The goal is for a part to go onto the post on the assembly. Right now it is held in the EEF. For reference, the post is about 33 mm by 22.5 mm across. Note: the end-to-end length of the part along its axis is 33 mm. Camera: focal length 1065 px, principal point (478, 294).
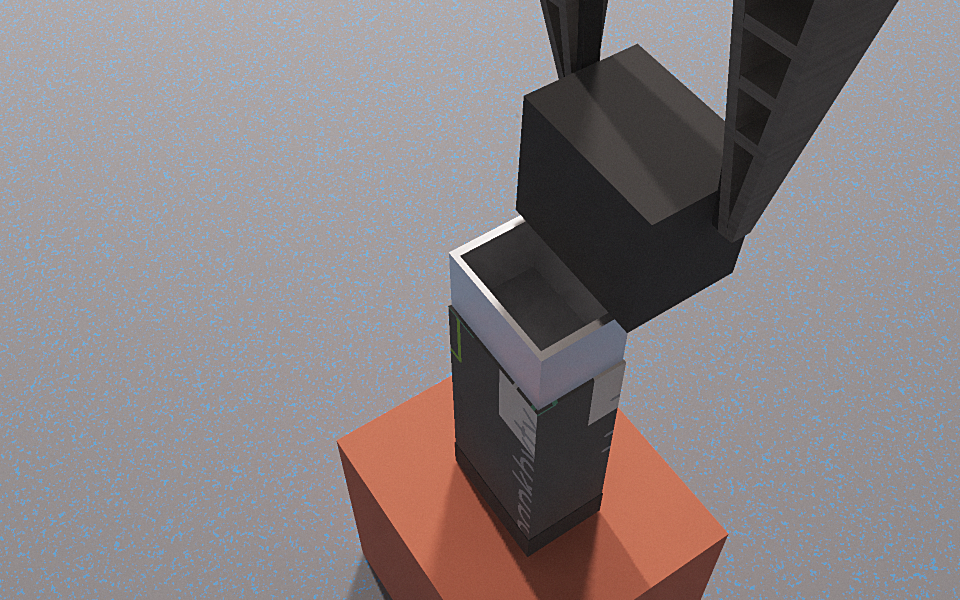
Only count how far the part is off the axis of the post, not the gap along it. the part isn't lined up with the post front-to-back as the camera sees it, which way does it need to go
forward, toward the camera

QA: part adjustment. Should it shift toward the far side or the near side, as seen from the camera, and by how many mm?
Near side, 11.9 mm

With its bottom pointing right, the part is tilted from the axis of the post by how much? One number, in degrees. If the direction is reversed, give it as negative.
-1.6

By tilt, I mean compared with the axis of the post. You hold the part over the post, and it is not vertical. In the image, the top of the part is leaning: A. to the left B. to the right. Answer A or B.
B

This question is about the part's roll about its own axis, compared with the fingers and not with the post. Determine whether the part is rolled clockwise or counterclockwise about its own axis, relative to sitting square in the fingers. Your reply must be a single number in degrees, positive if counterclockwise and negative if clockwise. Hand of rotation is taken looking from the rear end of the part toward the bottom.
0.1

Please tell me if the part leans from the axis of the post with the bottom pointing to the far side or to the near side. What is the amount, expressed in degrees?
0.2° to the far side
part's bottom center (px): (621, 241)
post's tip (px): (538, 280)
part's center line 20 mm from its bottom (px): (634, 176)
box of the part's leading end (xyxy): [515, 159, 732, 334]
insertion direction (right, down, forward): [0.01, 0.60, 0.80]
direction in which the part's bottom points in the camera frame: [-0.02, 0.60, 0.80]

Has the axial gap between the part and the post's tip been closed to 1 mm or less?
yes
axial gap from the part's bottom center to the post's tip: 0.0008 m
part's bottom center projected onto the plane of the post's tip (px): (621, 243)
